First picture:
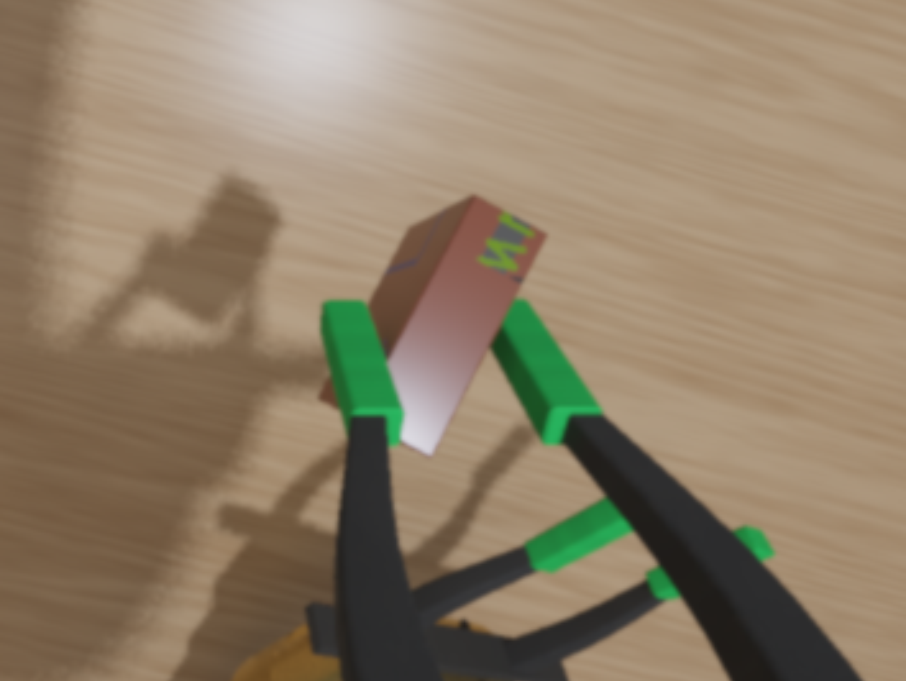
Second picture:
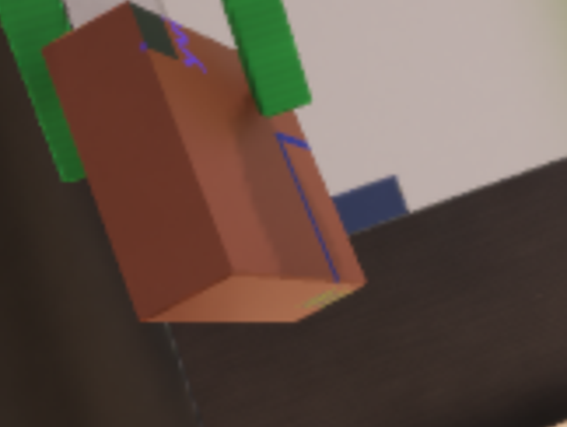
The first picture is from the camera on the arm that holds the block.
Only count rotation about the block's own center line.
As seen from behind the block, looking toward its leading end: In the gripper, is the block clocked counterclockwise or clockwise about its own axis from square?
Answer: Clockwise
